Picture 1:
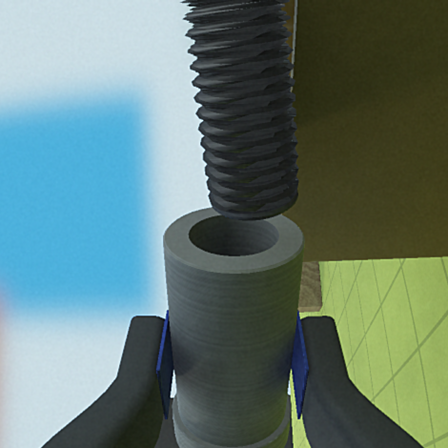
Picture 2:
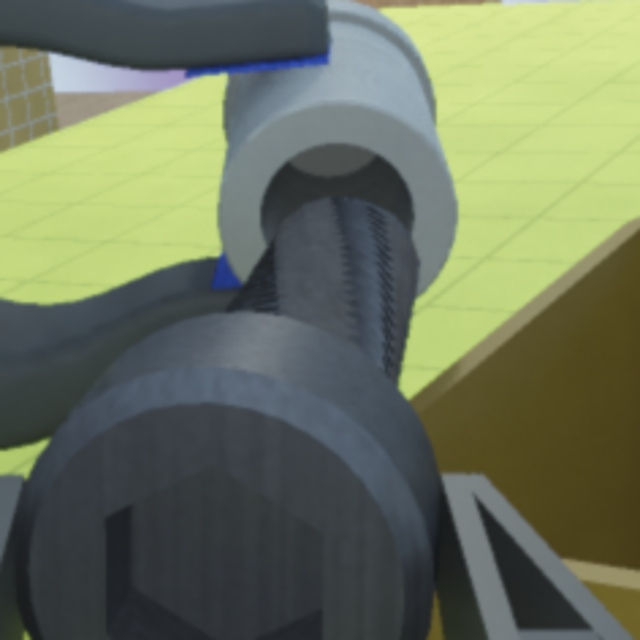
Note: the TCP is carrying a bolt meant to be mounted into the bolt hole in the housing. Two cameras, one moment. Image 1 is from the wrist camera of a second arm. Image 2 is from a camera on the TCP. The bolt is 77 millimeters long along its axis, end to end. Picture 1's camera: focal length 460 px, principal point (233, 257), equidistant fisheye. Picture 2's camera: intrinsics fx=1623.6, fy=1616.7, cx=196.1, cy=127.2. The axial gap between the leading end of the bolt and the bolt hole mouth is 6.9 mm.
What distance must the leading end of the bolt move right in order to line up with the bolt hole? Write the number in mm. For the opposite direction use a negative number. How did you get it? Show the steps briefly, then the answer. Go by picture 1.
Leading end at (254, 198), bolt hole at (233, 233)
Gap along the axis ≈ 6.9 mm
Pushed straight in, it lands at (253, 233)
Its miss has a component of 19.3 px right
Scale that way ≈ 5.53 px/mm
Offset = 19.3 / 5.53 = 3.5 mm
=> -3.5
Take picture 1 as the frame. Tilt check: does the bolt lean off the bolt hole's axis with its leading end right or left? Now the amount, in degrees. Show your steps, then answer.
Leading end at (254, 198)
30 mm back along its center line: (237, 24)
If it were straight, that would be at (258, 22)
The difference has a component of 21.1 px left
At about 6.64 px/mm, that's 21.1 / 6.64 = 3.2 mm
Its tail end leans asin(3.2 / 30) = 6° that way, so its leading end points right
=> 6 deg right
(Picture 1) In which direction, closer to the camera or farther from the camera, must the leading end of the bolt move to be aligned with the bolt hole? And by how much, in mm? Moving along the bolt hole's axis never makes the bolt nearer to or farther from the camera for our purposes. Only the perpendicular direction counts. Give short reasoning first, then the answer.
Picture 1: leading end at (254, 198), bolt hole at (233, 233)
Picture 2: leading end at (343, 268), bolt hole at (337, 217)
Let g be the gap along the axis, d the offset away from picture 1's camera, and s the offset to the right in picture 1
s ≈ 3.5 mm
In picture 1 it looks 6.2 mm out along the axis: 0.89 g + 0.46 d - 0.01 s = 6.2
In picture 2 it looks 0.2 mm across the axis (right is positive): 1.0 d - 0.01 s = 0.2
Solving: g = 6.9 mm, d = 0.2 mm
=> 0.2 mm closer
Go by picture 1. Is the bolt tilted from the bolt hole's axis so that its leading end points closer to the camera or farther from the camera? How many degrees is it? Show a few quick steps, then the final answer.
If it were straight, the bolt would be seen about 67° from end-on
It's seen about 60° from end-on
Its tail end leans 67 - 60 = 7° closer to the camera, so its leading end points farther from the camera
=> 7 deg farther
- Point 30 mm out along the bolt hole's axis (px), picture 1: (235, 64)
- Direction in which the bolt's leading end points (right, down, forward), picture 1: [0.10, 0.80, 0.60]
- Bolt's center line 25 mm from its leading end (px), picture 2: (316, 334)
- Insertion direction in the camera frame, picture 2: [0.06, -0.24, 0.97]
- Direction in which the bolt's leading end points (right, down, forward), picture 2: [0.18, -0.15, 0.97]
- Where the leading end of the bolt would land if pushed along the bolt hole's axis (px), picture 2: (341, 247)
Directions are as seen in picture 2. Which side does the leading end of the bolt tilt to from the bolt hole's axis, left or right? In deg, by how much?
7 deg right
